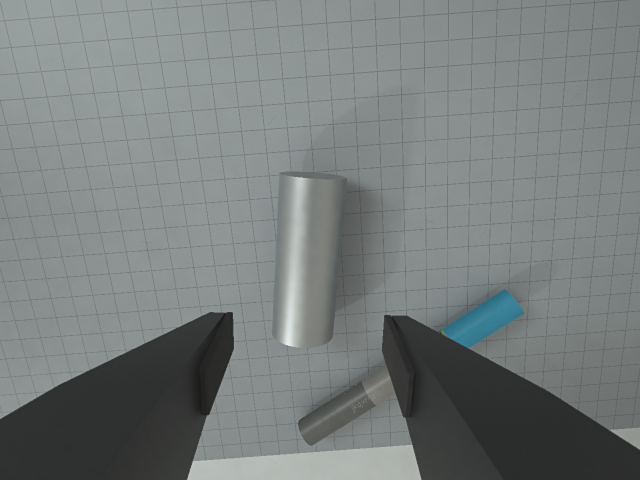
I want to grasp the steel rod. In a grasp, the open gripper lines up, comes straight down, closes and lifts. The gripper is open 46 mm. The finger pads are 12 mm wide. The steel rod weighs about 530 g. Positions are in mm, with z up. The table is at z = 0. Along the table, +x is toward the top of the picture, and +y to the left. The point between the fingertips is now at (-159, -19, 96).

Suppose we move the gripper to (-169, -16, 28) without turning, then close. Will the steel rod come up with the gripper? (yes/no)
no

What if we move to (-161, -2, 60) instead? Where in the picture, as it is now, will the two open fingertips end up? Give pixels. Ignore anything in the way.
(208, 294) and (325, 296)
